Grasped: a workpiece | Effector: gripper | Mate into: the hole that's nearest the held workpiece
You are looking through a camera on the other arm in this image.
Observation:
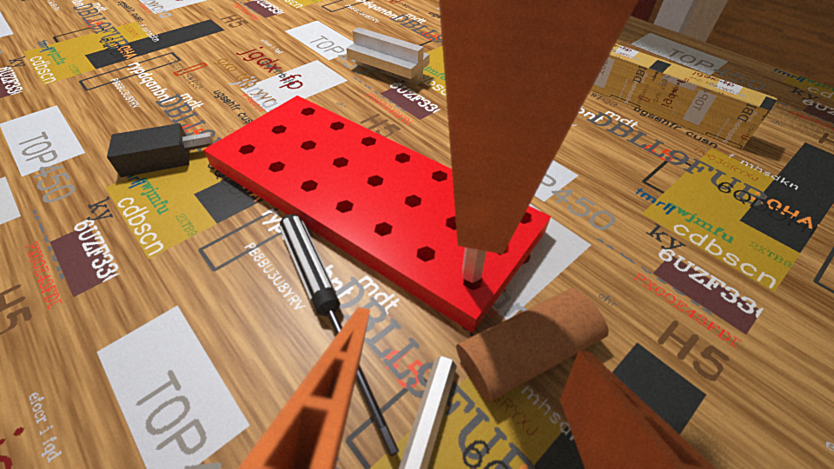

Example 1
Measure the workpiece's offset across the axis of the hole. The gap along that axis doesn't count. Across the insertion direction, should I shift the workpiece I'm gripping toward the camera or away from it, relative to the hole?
I should shift it toward the camera.

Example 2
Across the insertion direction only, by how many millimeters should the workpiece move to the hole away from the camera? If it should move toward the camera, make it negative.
-1.2 mm

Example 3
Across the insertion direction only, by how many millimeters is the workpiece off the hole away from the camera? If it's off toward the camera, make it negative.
+1.2 mm

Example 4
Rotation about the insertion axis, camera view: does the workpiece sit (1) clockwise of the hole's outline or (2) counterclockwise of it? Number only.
2

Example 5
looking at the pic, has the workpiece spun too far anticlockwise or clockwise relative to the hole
anticlockwise

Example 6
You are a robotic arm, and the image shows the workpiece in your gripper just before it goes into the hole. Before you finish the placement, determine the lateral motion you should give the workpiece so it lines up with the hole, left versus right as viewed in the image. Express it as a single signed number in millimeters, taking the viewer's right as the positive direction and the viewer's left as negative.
+1.2 mm

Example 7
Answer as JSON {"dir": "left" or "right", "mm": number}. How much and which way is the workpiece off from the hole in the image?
{"dir": "left", "mm": 1.2}
